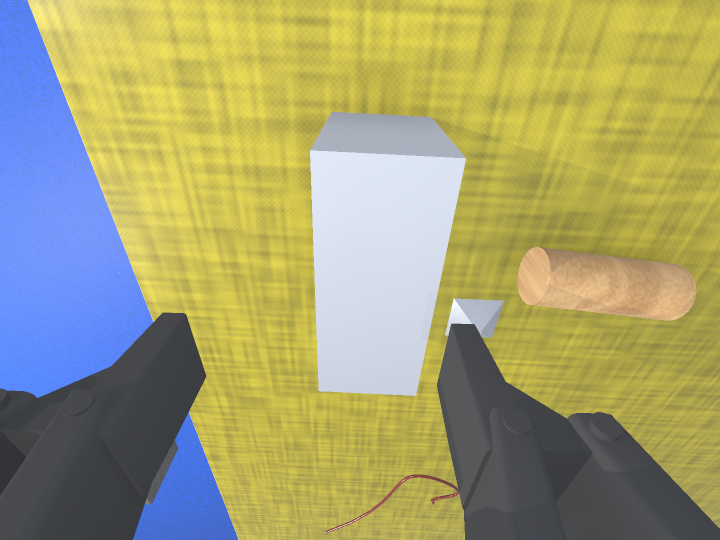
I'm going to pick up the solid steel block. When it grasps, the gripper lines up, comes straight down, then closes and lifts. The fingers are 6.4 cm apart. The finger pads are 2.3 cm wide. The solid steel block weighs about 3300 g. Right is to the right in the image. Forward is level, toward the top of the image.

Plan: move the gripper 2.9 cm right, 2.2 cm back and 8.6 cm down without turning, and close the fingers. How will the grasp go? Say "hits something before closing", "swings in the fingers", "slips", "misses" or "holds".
hits something before closing
